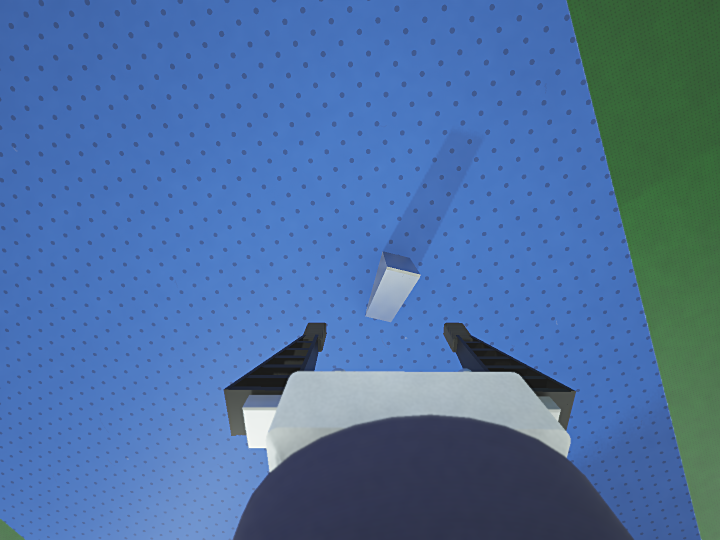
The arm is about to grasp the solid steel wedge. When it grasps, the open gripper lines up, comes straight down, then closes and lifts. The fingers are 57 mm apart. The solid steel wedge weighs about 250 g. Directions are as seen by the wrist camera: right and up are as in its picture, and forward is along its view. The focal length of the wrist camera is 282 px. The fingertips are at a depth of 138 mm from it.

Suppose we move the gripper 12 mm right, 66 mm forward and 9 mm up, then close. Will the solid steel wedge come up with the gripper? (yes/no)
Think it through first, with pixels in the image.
Open fingertips: [354, 297] and [433, 297]
Their height above the table: 28 mm
Way in: clear.
The fingers overlap it by 2 mm from their tips.
They meet a corner or a slope.
That's too steep for friction to hold.
Answer: no

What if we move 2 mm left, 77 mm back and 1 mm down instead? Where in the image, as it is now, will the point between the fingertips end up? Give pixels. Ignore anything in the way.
[408, 408]

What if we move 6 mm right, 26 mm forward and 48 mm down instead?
[391, 401]

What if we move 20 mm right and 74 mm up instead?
[426, 178]

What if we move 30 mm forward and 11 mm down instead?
[380, 337]

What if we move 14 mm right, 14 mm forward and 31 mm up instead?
[407, 265]

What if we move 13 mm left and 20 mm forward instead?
[358, 321]

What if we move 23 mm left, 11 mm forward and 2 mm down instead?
[340, 328]

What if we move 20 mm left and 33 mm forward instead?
[347, 317]
